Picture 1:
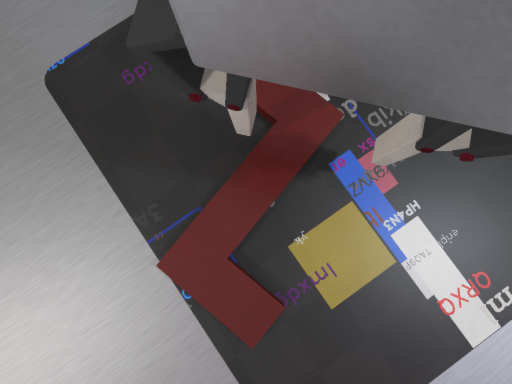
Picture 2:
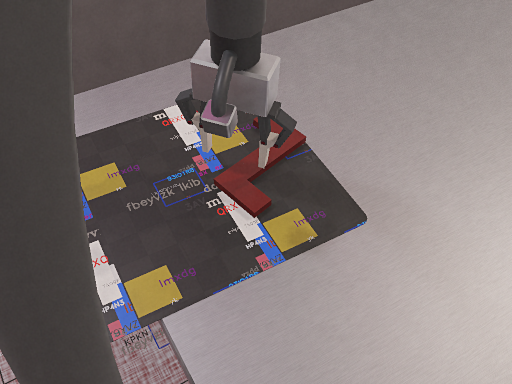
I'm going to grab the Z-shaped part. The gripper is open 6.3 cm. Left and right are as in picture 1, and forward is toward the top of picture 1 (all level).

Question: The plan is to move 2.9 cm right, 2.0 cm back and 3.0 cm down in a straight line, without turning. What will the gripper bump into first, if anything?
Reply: The Z-shaped part
